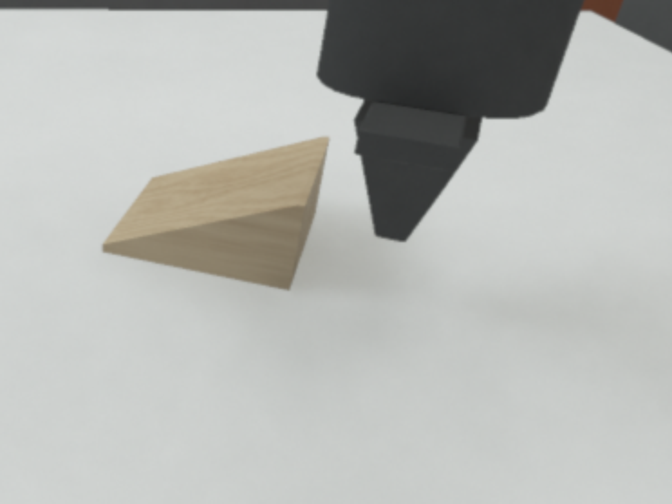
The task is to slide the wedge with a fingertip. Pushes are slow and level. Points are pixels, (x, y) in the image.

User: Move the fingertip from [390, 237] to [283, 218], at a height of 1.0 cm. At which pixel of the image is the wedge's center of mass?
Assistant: [240, 210]

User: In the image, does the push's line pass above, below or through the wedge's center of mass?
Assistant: Through it

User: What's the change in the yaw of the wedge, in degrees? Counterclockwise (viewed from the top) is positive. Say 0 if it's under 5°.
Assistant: 0
